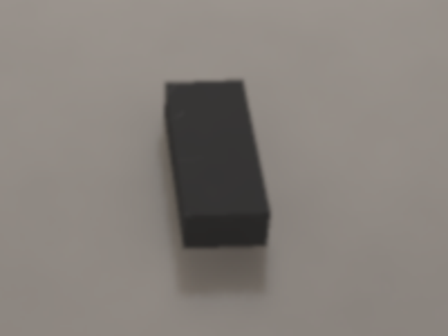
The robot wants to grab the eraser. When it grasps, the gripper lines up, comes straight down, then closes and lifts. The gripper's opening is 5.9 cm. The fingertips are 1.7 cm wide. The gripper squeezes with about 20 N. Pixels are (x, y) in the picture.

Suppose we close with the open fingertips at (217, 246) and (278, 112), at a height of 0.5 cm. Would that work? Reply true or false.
false
